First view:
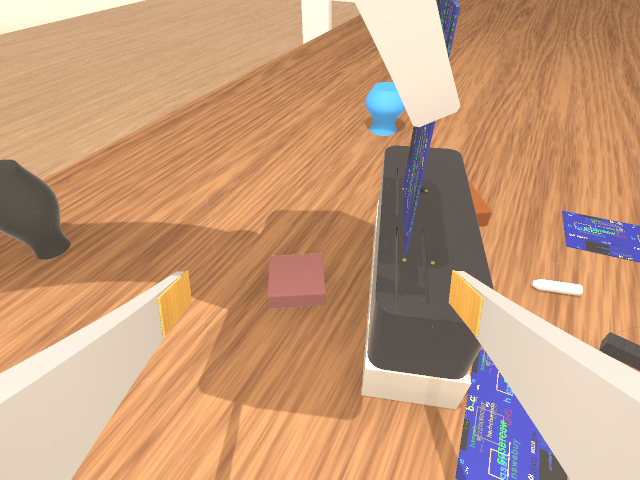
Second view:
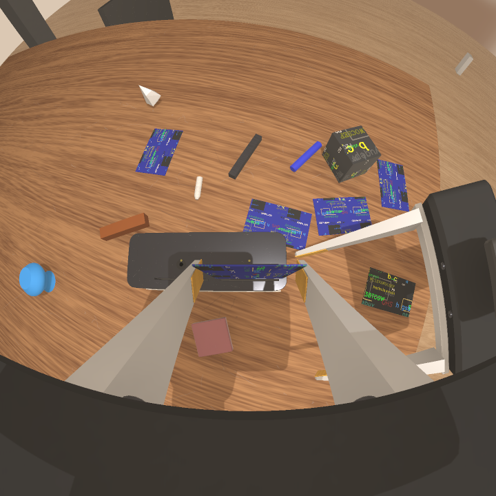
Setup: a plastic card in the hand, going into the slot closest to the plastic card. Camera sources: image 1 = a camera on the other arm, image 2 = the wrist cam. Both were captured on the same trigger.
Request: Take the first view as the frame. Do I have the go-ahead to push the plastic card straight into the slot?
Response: Yes. It's lined up and straight, so guide it straight in.
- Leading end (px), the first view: (405, 214)
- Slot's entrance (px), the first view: (396, 259)
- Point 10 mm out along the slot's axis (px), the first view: (399, 245)
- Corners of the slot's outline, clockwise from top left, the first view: (396, 227), (398, 227), (397, 298), (394, 298)
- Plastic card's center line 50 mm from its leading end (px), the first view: (425, 107)
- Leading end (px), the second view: (249, 278)
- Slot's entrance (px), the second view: (249, 280)
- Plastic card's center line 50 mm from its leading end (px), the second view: (249, 272)
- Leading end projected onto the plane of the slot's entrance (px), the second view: (249, 280)
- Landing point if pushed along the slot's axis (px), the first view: (396, 259)
